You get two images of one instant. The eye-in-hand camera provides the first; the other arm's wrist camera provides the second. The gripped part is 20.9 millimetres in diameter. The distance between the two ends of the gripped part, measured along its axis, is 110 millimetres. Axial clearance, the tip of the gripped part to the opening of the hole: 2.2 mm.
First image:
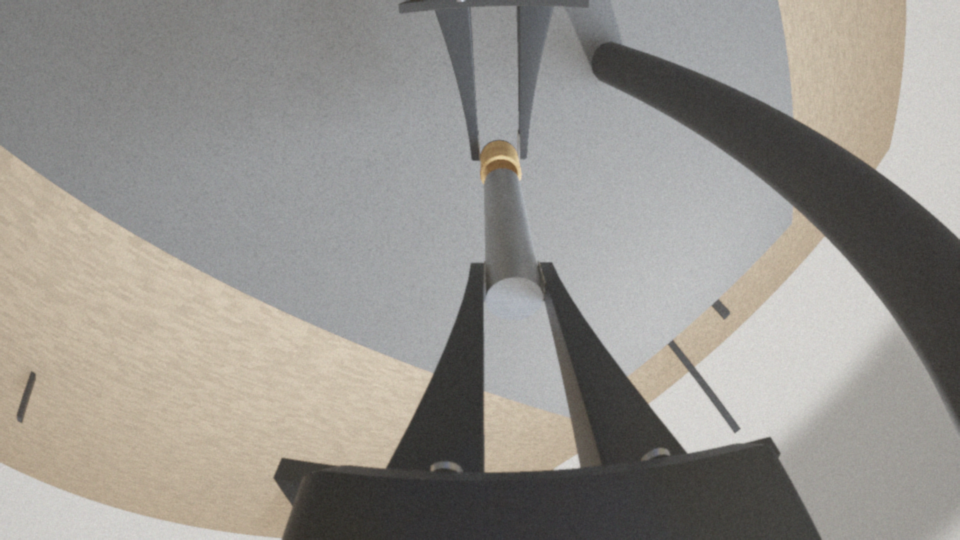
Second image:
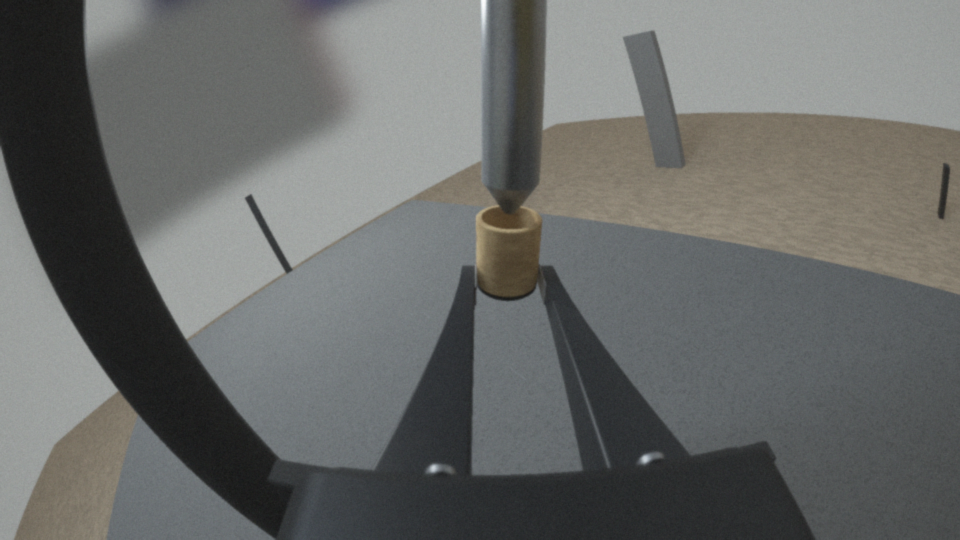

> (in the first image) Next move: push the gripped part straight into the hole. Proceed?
Yes. It's lined up and straight, so slide it straight in.
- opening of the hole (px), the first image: (500, 174)
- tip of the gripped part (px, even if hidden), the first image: (501, 176)
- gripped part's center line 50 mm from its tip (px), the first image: (505, 217)
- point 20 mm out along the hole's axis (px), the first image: (502, 189)
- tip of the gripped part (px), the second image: (509, 211)
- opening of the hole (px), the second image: (509, 217)
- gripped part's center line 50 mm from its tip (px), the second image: (513, 75)
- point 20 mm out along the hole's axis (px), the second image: (511, 166)
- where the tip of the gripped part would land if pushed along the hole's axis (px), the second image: (509, 217)
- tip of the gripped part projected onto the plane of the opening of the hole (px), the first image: (500, 174)

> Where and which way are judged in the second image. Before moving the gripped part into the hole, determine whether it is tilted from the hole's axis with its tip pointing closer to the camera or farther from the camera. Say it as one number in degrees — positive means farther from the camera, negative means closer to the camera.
1
